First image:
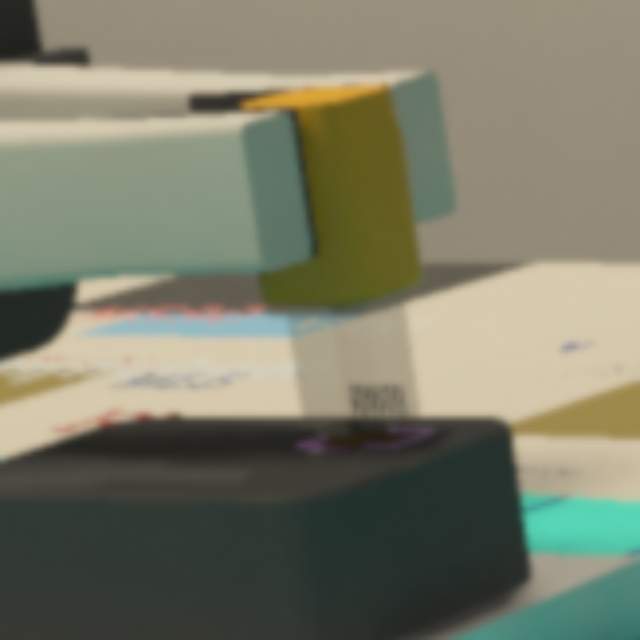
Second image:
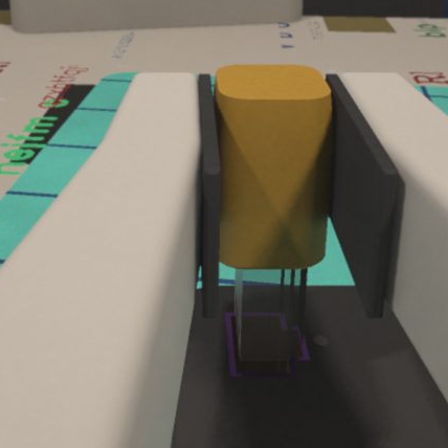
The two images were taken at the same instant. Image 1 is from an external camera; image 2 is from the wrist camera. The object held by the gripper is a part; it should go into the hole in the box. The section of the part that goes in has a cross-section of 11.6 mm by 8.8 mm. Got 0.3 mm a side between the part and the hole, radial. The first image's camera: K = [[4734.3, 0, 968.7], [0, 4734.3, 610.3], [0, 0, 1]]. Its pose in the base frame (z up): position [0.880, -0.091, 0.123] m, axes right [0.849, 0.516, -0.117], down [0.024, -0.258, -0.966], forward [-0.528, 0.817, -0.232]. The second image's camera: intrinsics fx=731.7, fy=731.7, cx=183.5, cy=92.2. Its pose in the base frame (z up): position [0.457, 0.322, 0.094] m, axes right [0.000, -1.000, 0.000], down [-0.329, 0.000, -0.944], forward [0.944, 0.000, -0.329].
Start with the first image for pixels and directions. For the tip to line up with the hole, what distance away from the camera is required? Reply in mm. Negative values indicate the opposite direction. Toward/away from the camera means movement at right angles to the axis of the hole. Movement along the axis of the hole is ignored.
0.0
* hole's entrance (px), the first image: (366, 438)
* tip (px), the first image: (362, 425)
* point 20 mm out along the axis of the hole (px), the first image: (340, 263)
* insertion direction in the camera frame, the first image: [0.12, 0.97, 0.23]
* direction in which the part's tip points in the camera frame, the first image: [0.11, 0.97, 0.24]
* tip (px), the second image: (260, 334)
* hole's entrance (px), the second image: (258, 343)
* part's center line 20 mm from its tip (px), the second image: (265, 206)
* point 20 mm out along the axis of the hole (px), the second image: (264, 216)
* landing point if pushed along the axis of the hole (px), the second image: (260, 343)
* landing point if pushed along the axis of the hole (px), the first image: (364, 439)
